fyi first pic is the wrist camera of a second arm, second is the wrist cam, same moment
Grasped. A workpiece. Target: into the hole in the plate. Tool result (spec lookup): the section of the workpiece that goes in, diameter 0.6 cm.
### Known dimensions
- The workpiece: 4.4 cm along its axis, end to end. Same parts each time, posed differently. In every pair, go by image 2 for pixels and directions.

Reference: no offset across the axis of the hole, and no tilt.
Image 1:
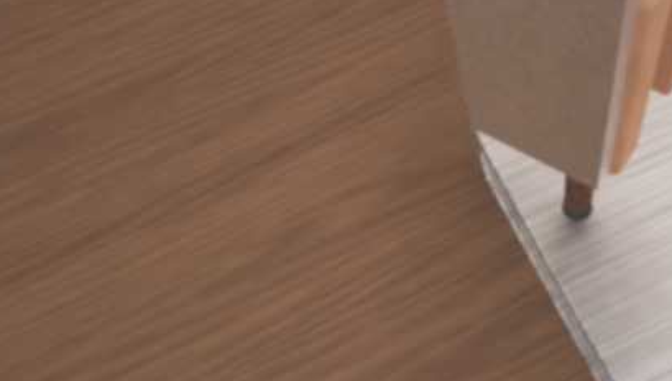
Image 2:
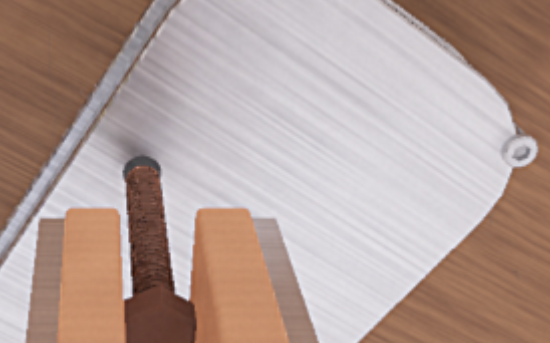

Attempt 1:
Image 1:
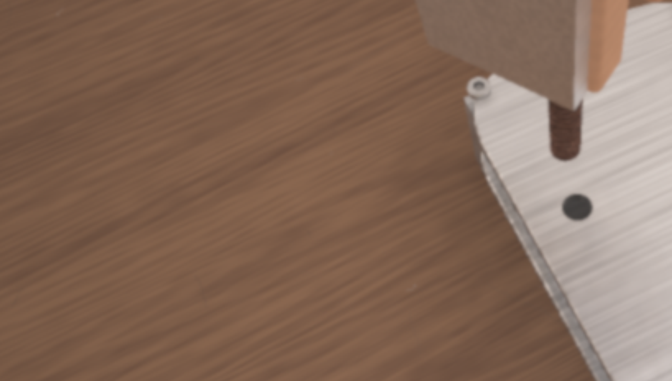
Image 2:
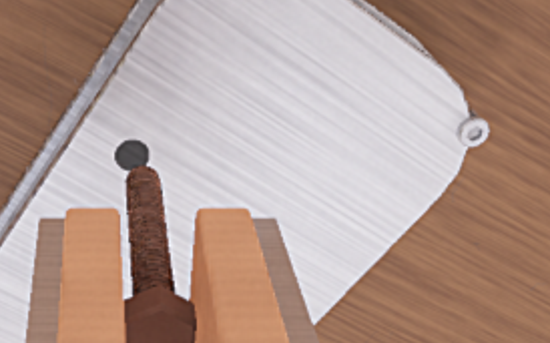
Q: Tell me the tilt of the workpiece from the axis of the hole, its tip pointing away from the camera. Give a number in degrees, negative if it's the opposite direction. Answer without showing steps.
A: 1.3
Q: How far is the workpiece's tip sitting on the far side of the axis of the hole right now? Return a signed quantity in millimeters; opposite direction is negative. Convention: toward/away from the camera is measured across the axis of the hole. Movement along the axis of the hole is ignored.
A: -4
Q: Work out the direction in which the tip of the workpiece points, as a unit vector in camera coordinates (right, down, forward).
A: [0.00, -0.58, 0.81]
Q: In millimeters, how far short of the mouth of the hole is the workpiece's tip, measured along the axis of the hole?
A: 17 mm

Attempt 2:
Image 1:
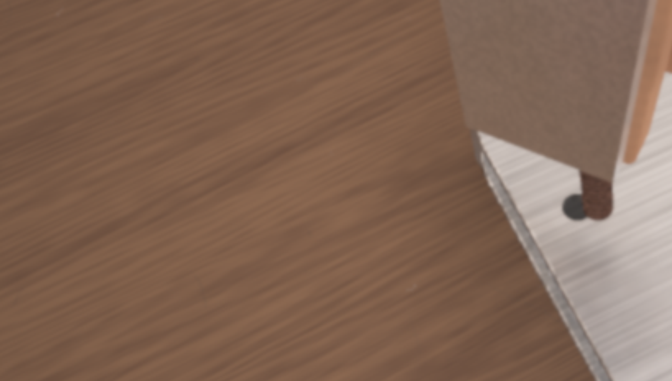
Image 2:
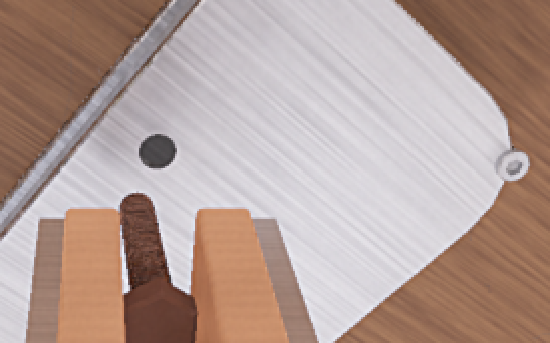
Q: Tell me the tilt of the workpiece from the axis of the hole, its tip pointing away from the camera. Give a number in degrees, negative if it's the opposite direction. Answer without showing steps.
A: 7.9
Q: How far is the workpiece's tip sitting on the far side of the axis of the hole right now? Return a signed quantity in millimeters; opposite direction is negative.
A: 5
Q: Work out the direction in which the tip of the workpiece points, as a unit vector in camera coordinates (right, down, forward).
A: [-0.02, -0.46, 0.89]
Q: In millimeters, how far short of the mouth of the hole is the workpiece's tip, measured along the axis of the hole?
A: 10 mm
